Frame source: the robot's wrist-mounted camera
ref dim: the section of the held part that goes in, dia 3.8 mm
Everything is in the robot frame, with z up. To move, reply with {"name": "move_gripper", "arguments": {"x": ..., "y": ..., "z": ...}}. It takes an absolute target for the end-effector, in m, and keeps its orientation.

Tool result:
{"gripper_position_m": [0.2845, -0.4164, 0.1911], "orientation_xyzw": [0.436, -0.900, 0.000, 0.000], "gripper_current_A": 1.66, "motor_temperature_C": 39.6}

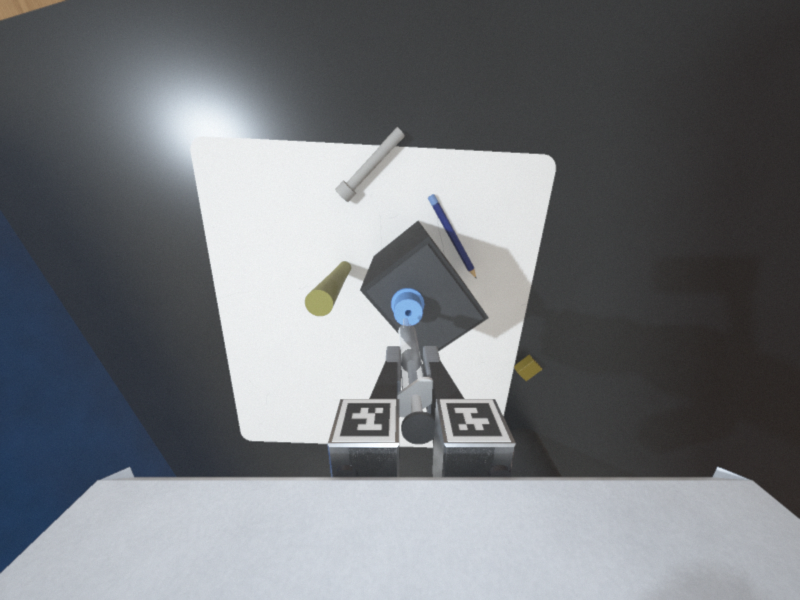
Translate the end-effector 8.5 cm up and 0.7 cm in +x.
{"name": "move_gripper", "arguments": {"x": 0.2915, "y": -0.4164, "z": 0.2761}}
